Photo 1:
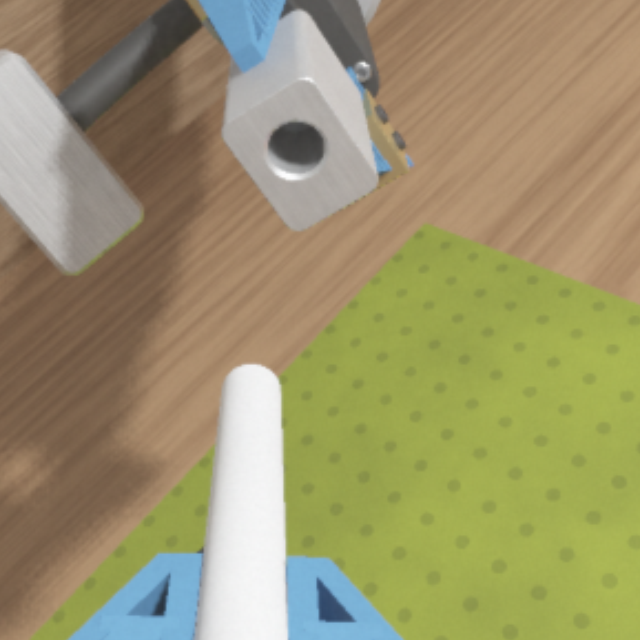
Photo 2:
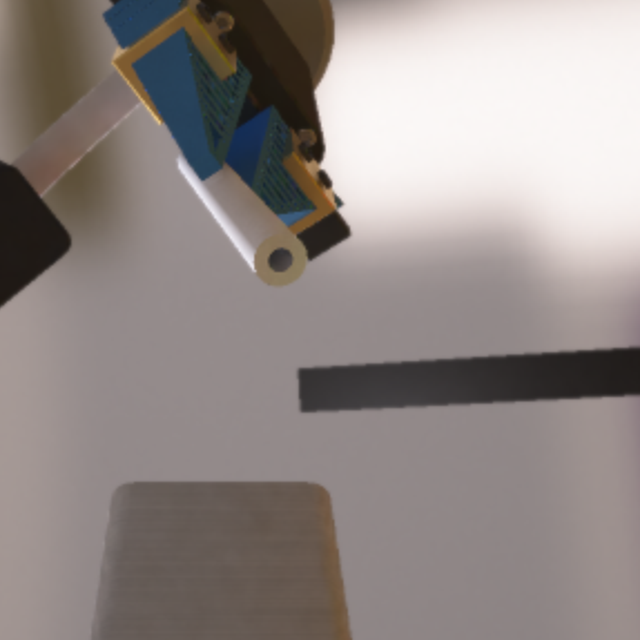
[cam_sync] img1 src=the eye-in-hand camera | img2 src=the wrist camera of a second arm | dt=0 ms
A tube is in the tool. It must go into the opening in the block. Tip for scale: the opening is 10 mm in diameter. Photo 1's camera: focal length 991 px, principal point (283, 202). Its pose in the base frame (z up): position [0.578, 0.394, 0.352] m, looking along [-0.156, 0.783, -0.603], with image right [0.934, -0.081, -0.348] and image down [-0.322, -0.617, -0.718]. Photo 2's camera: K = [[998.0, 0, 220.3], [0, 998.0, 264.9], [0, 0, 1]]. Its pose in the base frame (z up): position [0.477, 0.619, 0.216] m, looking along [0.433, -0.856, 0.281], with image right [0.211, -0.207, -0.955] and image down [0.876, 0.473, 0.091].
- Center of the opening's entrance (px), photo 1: (296, 150)
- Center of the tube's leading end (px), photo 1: (251, 392)
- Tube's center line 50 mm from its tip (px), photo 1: (242, 614)
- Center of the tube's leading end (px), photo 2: (280, 260)
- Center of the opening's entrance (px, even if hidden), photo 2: (206, 547)
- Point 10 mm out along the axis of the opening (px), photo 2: (207, 492)
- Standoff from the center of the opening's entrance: 45.0 mm
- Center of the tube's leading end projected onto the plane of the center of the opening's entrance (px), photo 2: (302, 439)
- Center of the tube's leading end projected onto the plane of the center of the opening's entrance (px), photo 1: (256, 238)
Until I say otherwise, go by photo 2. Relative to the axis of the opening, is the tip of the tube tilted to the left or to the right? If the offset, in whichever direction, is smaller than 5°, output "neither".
Right
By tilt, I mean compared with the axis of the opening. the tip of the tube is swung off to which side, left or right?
right
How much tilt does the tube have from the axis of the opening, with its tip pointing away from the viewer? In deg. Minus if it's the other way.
-8
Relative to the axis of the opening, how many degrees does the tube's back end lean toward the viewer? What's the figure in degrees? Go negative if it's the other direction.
-8
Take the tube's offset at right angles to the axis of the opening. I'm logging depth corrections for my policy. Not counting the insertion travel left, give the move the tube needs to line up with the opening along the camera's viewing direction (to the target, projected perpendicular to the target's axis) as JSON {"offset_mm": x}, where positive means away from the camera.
{"offset_mm": 14.9}
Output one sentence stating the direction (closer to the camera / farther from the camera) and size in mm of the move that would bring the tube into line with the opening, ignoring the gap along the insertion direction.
Move it 14.9 mm farther from the camera.
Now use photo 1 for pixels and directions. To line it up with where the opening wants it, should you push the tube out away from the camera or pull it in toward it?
Pull in
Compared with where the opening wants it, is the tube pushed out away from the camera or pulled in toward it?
Pushed out
